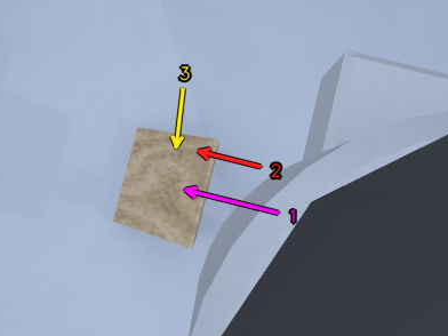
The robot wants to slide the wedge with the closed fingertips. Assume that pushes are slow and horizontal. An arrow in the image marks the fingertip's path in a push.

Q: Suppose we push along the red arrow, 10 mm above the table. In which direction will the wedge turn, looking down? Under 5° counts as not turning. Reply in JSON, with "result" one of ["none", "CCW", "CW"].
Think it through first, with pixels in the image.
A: The push goes from (260, 166) to (199, 151).
In the image, it goes mostly left.
The center of mass is at (175, 186).
The push's line passes above the center of mass.
Pushing left, above the center of mass, turns it counterclockwise.
Answer: {"result": "CCW"}
